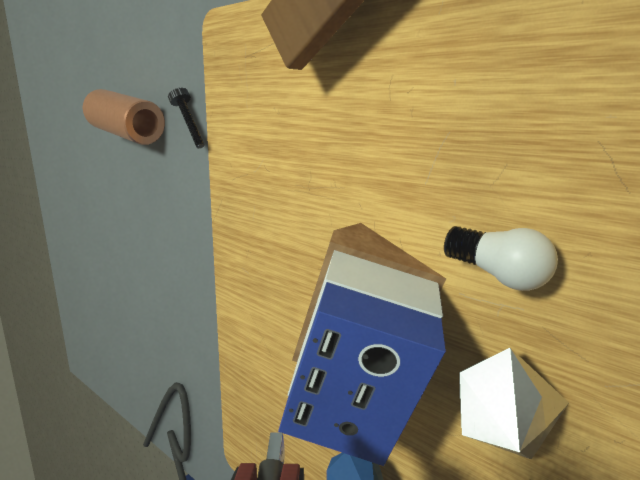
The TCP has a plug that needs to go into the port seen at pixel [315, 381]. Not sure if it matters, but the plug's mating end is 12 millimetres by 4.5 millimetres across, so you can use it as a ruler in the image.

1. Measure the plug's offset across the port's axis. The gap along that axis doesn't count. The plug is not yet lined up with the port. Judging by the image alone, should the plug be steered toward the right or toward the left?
Toward the right
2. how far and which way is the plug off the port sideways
7.8 mm left
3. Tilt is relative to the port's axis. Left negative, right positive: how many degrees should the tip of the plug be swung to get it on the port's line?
7°
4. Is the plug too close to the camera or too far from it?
Too far
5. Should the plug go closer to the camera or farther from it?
Closer
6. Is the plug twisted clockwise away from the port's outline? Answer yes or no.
No
